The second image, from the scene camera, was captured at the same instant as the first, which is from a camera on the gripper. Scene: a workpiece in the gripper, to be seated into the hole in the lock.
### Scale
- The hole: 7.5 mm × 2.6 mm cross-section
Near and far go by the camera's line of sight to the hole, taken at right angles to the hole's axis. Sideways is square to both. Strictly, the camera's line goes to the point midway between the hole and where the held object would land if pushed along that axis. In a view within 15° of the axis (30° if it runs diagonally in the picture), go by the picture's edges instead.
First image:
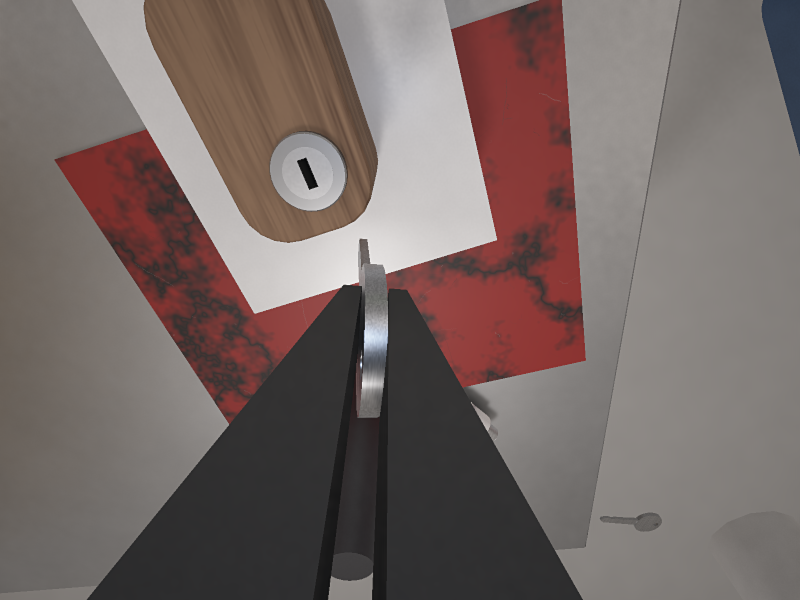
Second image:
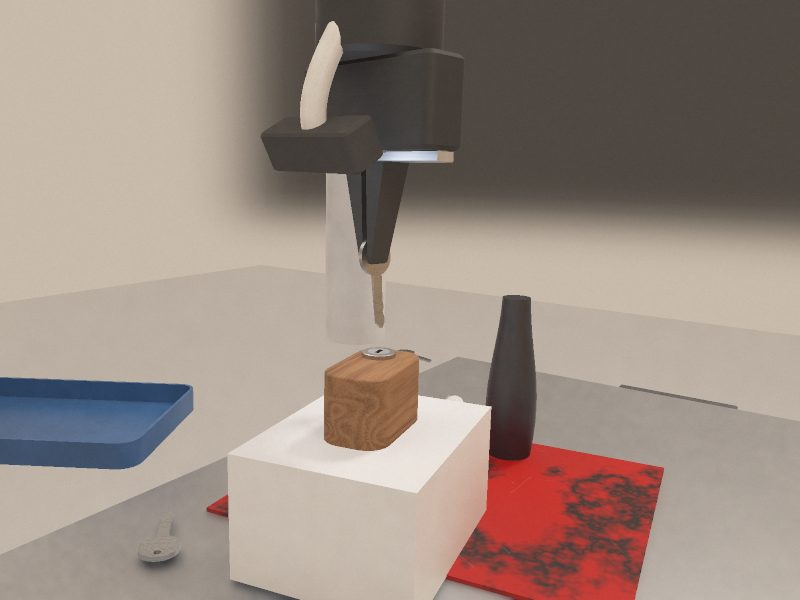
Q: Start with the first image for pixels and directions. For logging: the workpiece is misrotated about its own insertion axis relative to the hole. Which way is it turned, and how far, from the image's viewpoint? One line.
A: clockwise 24 degrees
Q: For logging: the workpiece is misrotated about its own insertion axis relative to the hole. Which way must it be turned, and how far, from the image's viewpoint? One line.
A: counterclockwise 24 degrees
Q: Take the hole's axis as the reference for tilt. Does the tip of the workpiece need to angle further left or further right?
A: Further right
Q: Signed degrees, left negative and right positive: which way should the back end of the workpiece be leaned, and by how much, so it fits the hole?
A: -4°
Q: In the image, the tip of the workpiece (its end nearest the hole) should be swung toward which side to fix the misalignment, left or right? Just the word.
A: right
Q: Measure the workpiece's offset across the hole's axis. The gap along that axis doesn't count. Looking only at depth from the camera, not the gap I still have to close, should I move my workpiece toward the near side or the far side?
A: Toward the near side.
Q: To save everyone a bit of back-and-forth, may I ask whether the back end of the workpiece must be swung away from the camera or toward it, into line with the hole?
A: Away
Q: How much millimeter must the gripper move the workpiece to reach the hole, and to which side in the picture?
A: 20 mm to the left
